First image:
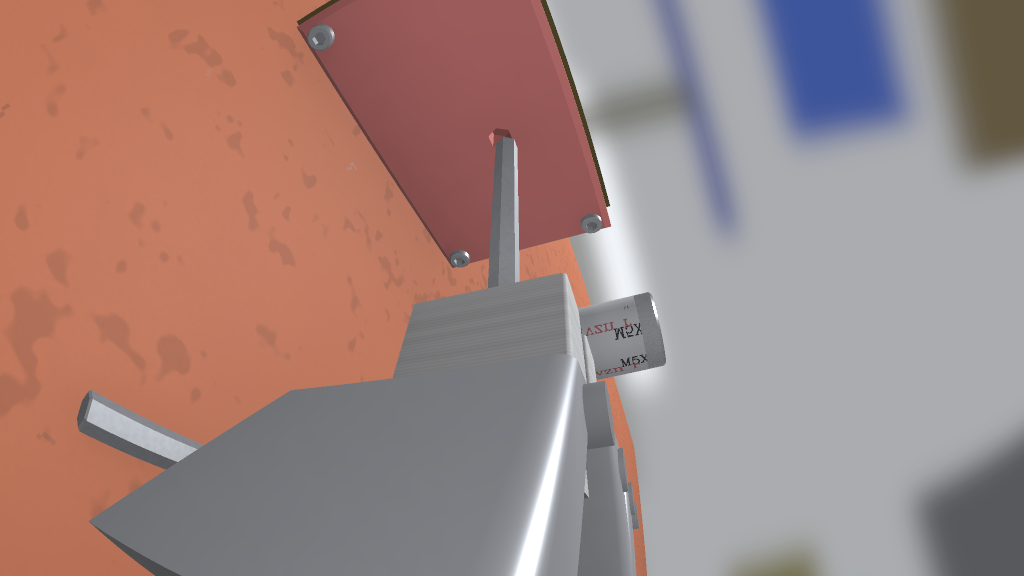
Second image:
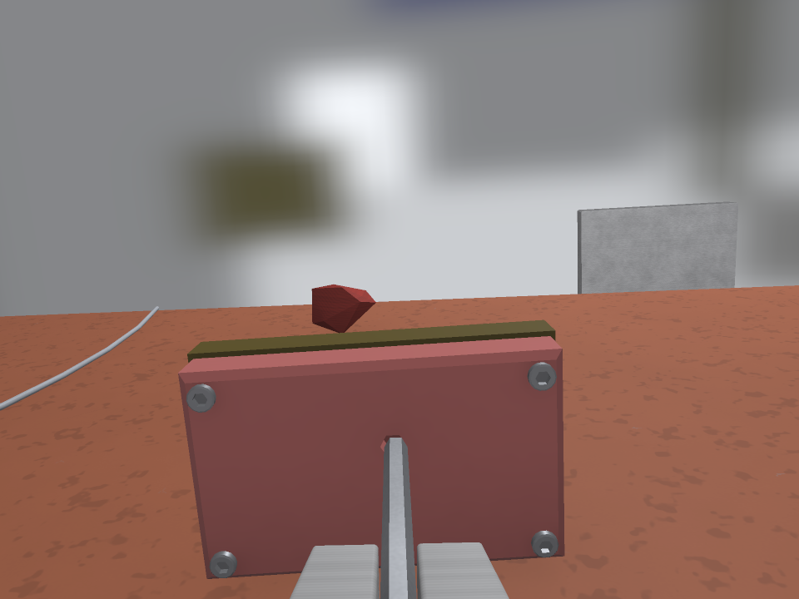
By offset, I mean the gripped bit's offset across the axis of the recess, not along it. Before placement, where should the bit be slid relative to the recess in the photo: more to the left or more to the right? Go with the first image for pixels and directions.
It should be slid more to the left.
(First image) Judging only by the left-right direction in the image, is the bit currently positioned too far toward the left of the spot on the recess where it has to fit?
No
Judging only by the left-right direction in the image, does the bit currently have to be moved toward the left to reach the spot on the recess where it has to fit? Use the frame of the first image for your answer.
Yes
